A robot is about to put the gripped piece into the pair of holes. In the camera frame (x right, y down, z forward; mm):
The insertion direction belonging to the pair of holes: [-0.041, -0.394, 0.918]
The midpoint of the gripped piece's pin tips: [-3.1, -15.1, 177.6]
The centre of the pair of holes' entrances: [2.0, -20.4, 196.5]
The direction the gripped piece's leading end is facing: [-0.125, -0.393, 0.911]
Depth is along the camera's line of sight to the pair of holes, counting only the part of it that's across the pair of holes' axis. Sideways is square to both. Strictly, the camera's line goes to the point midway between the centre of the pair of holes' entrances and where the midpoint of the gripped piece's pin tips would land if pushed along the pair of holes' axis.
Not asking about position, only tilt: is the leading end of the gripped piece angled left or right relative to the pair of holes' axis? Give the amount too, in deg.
5° left
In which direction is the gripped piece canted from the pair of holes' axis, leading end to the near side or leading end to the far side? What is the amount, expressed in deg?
1° to the near side
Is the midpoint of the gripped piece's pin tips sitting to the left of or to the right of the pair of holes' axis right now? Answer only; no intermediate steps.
Left
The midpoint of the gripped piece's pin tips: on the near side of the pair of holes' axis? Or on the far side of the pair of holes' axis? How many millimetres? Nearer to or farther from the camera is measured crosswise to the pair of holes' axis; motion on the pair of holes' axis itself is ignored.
3.3 mm to the near side
